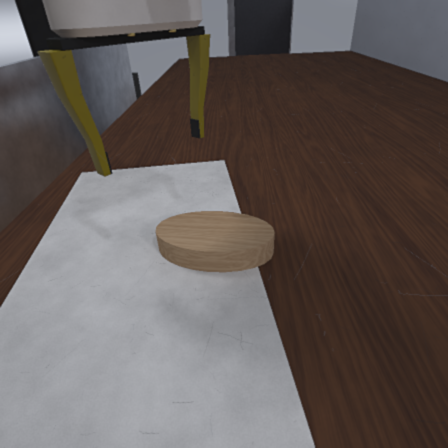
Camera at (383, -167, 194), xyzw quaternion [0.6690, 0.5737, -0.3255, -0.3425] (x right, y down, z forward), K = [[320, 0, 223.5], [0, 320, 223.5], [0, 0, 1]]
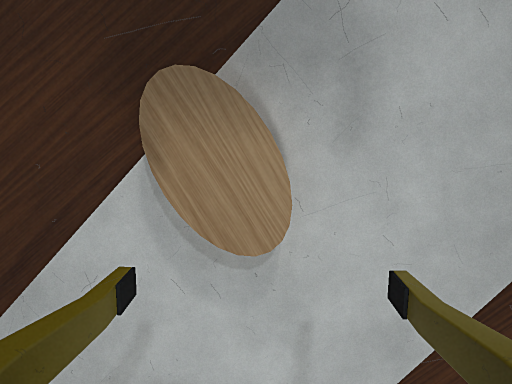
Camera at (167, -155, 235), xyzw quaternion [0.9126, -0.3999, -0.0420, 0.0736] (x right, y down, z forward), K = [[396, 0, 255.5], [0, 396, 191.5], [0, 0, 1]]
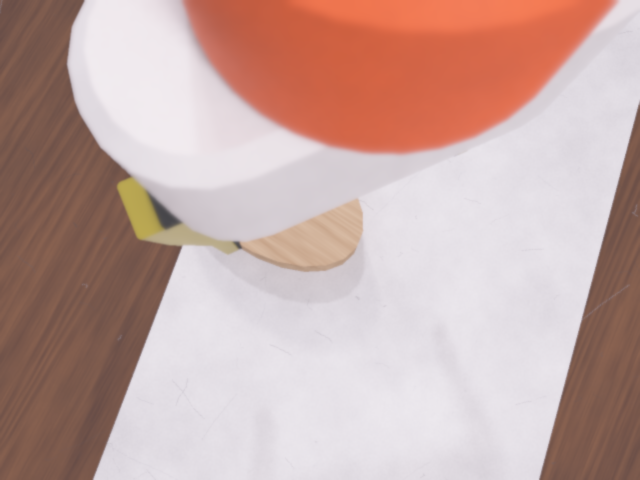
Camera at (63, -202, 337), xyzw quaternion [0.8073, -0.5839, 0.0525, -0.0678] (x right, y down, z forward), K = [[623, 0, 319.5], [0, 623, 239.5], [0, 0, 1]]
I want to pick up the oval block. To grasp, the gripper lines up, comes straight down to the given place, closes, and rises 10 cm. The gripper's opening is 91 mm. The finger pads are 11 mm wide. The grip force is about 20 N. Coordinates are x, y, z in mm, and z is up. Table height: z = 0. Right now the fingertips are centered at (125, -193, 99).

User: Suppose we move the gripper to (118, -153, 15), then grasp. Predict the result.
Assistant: A finger hits the oval block on the way in.
